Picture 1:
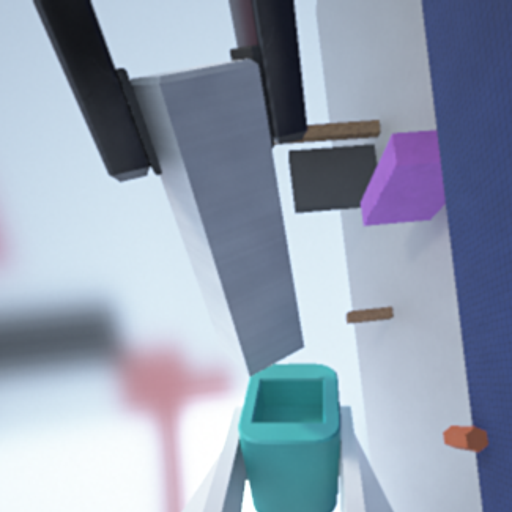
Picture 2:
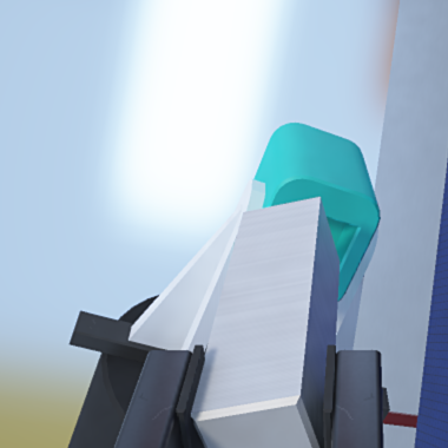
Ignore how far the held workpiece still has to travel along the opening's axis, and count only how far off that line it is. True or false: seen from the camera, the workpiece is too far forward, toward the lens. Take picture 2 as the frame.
True
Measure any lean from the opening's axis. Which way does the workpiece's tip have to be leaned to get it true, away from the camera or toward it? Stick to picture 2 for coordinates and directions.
Away
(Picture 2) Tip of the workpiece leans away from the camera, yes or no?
No
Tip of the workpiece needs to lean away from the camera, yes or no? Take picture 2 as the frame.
Yes
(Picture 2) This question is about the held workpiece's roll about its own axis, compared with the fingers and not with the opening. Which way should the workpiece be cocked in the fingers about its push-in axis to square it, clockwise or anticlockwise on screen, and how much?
clockwise, 12.9°
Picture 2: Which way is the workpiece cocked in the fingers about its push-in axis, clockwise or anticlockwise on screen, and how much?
anticlockwise, 12.9°
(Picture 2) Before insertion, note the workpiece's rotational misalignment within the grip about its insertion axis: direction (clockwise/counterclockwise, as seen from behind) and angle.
Counterclockwise, 12.9°
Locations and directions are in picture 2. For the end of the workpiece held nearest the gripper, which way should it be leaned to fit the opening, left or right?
right
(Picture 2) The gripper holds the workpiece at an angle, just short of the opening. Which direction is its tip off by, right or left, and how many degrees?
Right, 7.5 degrees
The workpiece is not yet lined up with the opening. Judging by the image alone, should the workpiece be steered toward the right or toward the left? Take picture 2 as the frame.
Toward the right
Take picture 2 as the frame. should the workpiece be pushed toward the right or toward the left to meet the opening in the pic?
toward the right
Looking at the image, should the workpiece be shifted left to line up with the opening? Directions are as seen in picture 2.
No
